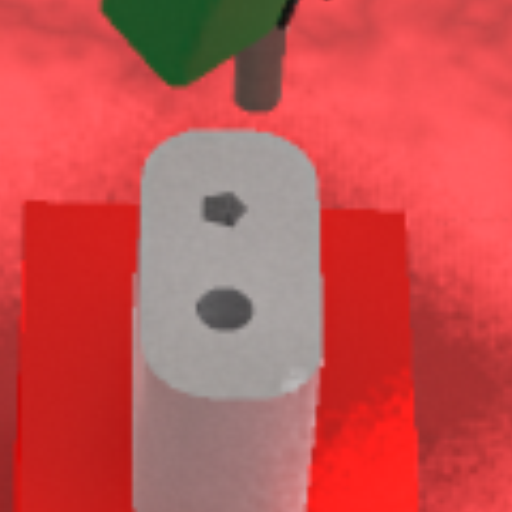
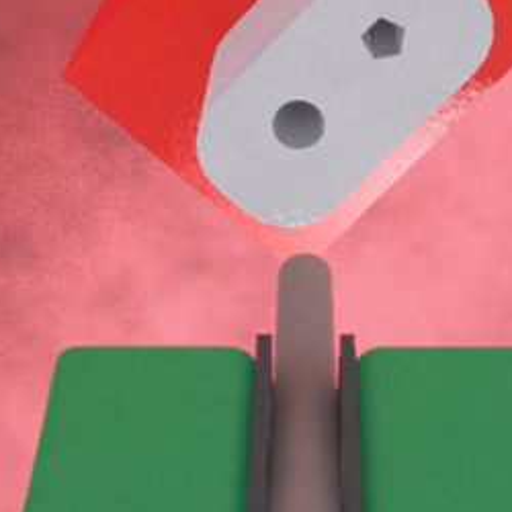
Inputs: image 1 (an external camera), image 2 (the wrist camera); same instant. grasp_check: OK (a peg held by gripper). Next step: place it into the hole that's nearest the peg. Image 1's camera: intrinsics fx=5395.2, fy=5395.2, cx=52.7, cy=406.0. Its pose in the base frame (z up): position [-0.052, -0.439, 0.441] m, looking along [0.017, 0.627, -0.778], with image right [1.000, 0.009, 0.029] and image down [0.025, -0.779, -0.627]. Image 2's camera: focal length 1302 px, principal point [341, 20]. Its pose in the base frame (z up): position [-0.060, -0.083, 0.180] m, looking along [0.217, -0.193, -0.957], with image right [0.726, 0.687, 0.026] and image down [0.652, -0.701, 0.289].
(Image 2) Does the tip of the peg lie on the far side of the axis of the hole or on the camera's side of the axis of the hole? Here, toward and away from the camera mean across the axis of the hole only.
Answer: far side
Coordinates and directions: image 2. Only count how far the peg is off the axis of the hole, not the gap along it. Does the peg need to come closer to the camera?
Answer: Yes.
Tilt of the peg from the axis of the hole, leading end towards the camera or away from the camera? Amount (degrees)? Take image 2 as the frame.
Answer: 0°
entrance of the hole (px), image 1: [224, 309]
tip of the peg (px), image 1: [256, 95]
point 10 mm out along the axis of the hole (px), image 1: [230, 239]
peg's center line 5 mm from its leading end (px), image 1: [260, 57]
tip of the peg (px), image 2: [305, 277]
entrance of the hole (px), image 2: [298, 124]
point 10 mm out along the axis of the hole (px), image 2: [297, 164]
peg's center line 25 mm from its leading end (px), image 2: [304, 478]
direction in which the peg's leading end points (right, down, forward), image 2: [-0.03, -0.29, 0.96]
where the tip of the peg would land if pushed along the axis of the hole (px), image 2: [305, 134]
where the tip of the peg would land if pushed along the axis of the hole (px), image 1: [237, 312]
